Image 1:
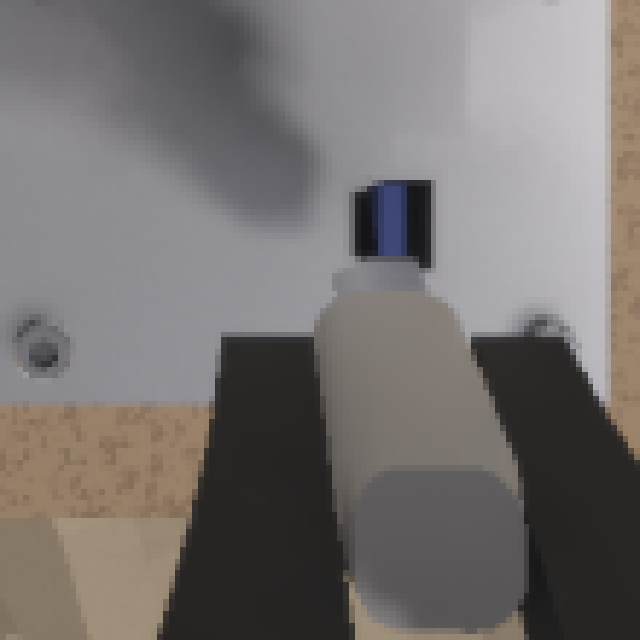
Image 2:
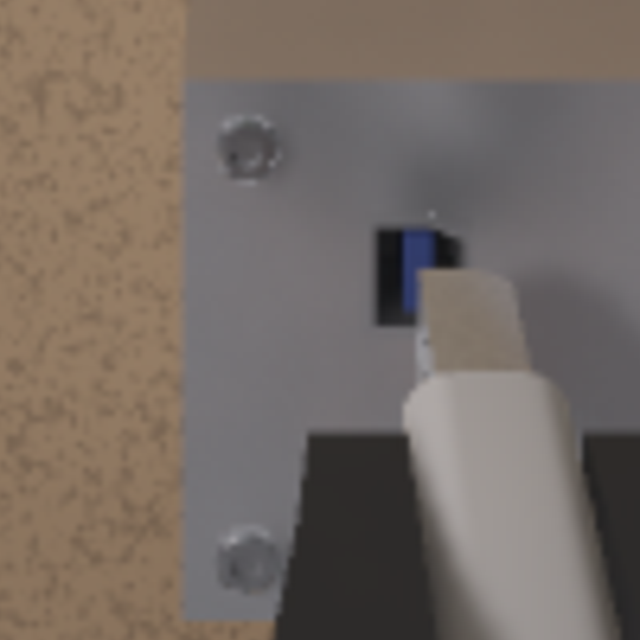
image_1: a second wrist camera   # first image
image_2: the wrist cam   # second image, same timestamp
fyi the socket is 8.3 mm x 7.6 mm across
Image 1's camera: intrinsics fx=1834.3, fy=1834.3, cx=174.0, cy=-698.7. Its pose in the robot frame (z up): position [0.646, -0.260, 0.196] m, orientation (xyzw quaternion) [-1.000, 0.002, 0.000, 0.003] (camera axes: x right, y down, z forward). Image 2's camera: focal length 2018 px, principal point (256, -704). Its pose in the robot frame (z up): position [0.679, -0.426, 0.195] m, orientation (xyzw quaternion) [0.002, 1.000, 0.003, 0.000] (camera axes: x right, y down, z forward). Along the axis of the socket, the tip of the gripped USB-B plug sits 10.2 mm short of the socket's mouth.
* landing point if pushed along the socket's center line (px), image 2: (451, 249)
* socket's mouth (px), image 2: (418, 275)
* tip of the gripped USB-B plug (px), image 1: (375, 309)
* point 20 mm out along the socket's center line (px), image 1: (422, 347)
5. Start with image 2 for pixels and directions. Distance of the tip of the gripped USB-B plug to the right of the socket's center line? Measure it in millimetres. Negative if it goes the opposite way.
+3.1
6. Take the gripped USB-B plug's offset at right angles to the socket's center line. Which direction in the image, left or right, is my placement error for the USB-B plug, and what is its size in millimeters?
Right, 3.1 mm
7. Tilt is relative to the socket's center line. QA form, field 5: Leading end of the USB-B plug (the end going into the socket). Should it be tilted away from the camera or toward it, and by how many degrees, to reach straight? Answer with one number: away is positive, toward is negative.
12°
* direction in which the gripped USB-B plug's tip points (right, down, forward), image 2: [-0.02, -0.21, 0.98]
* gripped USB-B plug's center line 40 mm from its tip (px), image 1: (429, 513)
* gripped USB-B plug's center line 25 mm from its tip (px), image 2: (509, 576)
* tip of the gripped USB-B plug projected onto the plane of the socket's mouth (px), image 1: (363, 248)
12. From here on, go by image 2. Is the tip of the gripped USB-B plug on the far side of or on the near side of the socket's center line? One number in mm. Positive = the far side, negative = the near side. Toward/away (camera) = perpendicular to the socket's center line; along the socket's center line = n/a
-1.7
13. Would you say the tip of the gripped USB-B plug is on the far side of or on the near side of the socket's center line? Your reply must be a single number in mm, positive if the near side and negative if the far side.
+1.7
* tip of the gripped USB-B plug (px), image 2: (464, 311)
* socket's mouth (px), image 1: (393, 224)
